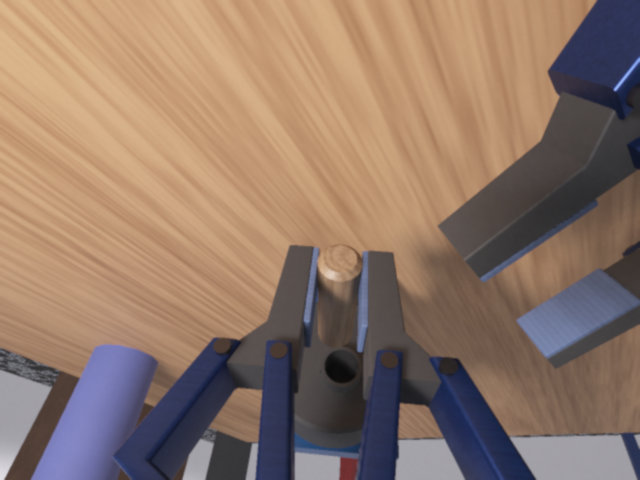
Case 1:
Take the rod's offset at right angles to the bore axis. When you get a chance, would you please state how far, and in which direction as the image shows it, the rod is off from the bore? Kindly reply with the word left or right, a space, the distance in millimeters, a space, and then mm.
left 4 mm
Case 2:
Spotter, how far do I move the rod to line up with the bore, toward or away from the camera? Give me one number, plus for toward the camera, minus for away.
+3 mm
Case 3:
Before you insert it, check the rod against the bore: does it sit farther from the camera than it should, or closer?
Farther
